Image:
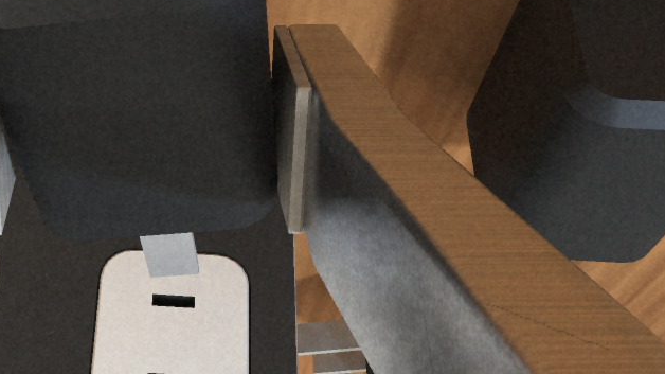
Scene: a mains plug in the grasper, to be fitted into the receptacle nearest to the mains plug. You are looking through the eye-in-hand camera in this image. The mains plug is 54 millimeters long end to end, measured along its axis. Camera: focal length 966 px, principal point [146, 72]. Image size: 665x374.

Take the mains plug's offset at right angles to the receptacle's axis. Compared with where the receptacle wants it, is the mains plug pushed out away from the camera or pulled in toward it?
Pushed out
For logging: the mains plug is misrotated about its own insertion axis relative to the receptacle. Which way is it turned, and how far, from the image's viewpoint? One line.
counterclockwise 4.1 degrees
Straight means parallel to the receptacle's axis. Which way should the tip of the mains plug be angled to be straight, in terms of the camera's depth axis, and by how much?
Away from the camera, 6.1°
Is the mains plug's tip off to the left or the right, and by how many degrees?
The right, 8.3°
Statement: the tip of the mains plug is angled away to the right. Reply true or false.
true
